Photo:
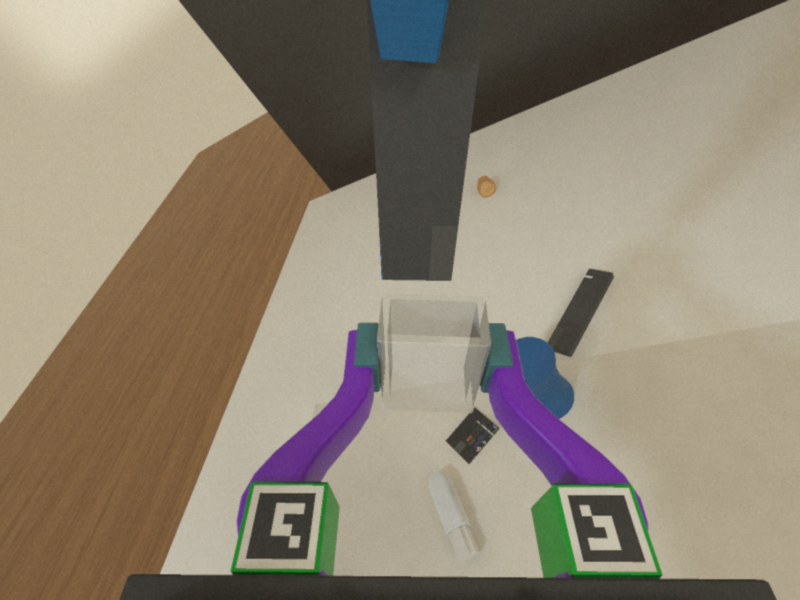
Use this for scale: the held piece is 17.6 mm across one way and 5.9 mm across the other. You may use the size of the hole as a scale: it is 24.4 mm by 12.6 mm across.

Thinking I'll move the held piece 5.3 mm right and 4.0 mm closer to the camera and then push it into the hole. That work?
Yes. It's already straight, so go ahead.

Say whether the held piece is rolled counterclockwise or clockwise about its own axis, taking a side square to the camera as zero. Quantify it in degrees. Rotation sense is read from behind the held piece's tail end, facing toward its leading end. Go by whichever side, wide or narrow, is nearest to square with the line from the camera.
counterclockwise, 1.6°

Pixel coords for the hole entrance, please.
(433, 317)

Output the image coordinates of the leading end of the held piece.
(416, 274)

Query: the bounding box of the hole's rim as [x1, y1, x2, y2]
[387, 298, 480, 337]

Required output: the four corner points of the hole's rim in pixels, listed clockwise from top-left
(390, 298), (477, 301), (480, 337), (387, 334)

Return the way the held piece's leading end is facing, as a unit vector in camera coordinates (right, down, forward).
[0.00, 0.68, 0.74]

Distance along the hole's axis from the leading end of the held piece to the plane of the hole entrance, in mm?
11.8 mm

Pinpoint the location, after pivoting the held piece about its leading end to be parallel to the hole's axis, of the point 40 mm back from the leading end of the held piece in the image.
(422, 118)

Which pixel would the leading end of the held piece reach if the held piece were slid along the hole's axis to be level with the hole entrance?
(415, 305)
